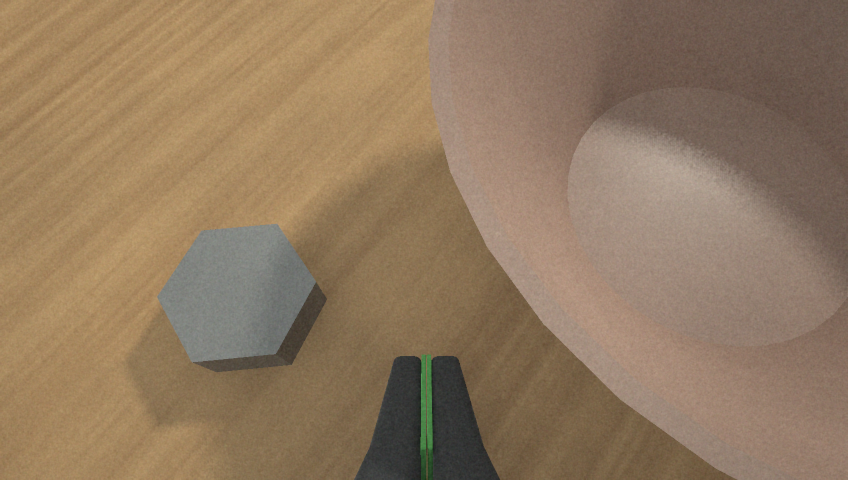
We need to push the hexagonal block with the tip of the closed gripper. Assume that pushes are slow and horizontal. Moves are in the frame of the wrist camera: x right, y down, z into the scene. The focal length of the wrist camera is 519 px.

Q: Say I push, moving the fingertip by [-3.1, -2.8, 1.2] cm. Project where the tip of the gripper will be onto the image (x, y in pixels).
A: [301, 256]

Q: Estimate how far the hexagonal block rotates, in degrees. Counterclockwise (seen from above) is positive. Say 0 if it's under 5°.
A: 21
